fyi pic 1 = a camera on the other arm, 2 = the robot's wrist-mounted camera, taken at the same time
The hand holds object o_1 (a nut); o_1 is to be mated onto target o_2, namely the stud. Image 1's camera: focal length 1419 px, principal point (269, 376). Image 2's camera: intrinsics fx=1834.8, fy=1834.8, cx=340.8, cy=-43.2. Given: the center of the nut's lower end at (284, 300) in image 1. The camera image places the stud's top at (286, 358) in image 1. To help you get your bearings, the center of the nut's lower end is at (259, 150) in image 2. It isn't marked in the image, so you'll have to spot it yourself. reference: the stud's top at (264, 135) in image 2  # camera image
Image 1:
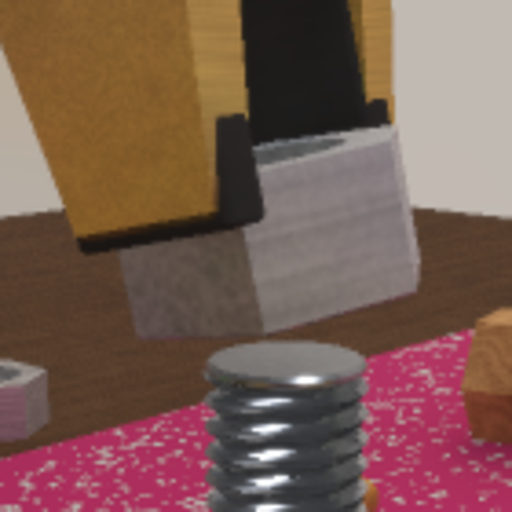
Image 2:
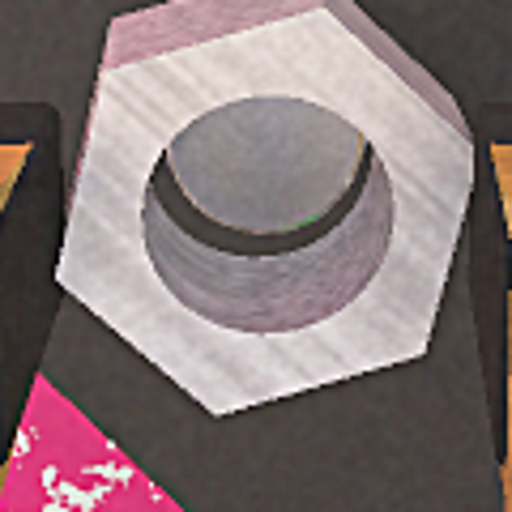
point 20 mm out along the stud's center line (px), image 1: (285, 146)
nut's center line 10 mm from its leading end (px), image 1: (263, 196)
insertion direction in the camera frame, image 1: [0.01, 0.97, 0.25]
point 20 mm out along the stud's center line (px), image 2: (259, 178)
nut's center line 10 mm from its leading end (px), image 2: (265, 197)
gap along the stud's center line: 6 mm
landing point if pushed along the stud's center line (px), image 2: (260, 139)
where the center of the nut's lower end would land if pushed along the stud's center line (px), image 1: (284, 357)
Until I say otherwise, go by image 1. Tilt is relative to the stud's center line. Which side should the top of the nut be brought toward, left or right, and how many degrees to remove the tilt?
Right, 11°
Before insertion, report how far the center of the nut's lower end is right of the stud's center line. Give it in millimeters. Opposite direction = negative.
0
